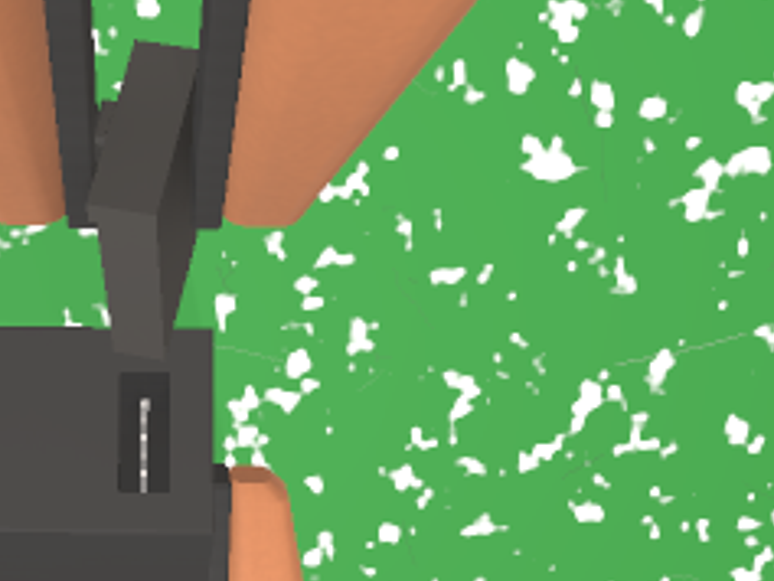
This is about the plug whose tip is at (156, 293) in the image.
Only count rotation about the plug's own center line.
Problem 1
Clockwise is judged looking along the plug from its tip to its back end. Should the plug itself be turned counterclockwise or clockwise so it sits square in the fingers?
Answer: clockwise
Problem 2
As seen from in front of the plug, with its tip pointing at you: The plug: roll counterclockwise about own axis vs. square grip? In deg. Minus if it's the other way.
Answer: +13
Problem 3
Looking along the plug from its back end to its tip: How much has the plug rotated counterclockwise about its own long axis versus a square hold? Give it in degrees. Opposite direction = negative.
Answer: -13
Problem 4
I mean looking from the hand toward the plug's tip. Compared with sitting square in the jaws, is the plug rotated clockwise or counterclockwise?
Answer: clockwise
